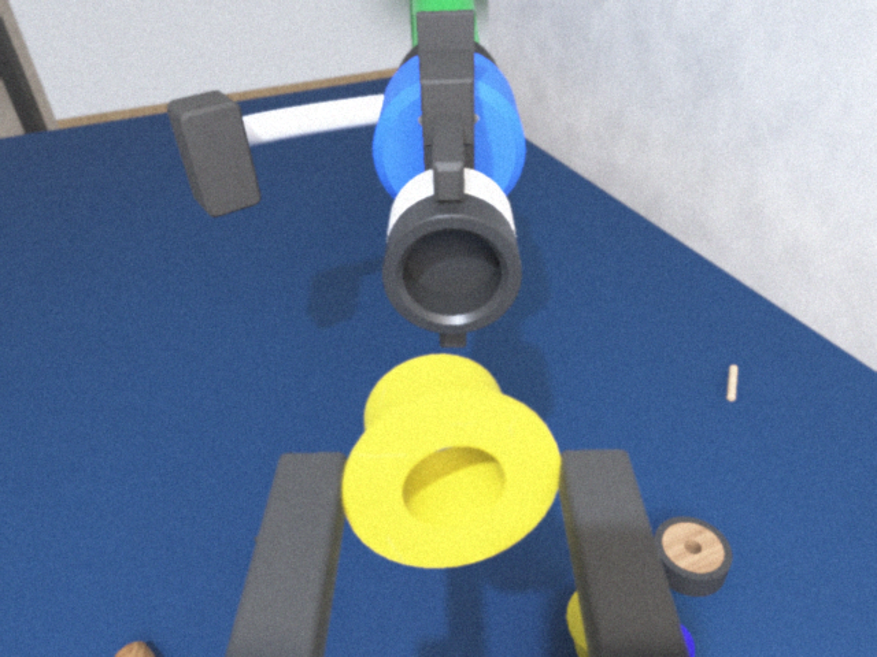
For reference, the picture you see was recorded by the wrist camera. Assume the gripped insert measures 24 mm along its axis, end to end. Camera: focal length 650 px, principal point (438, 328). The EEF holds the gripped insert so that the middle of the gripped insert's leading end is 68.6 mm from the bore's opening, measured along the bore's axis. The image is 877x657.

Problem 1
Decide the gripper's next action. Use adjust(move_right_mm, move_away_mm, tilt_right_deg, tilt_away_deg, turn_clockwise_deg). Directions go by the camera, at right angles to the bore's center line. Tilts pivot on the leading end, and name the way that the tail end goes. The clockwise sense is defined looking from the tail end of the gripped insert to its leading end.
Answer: adjust(4.5, 6.7, -10, 8, 0)

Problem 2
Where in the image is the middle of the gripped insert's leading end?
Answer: (434, 415)

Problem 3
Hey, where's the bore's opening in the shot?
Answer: (452, 278)

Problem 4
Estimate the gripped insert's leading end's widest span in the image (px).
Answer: 140 px

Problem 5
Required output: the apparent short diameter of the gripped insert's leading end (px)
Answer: 112 px

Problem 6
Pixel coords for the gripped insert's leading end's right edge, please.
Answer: (502, 408)

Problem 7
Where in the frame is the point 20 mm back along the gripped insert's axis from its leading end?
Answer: (450, 475)

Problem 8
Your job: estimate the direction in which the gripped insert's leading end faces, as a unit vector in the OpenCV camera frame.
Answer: [-0.16, -0.46, 0.87]

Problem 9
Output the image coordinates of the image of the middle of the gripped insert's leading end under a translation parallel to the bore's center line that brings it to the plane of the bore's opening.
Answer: (437, 260)
